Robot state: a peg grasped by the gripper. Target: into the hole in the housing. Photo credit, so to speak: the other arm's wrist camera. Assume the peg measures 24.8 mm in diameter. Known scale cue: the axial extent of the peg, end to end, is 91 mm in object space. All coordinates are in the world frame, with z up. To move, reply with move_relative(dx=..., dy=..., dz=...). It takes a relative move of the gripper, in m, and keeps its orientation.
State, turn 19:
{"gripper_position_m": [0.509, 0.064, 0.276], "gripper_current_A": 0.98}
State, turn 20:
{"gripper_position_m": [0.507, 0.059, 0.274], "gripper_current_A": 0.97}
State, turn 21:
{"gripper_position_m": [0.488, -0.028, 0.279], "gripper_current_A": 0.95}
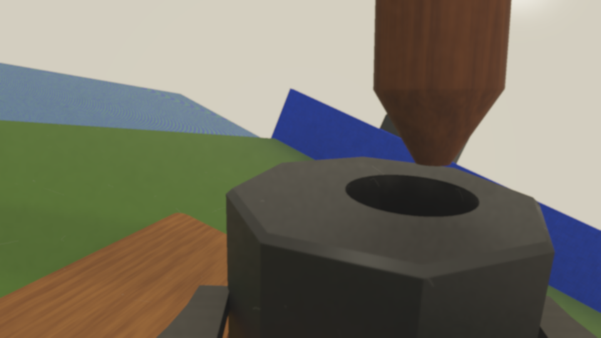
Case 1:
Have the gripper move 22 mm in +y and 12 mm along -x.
move_relative(dx=-0.012, dy=0.022, dz=0.000)
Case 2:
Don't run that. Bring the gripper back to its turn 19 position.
move_relative(dx=0.021, dy=0.092, dz=-0.003)
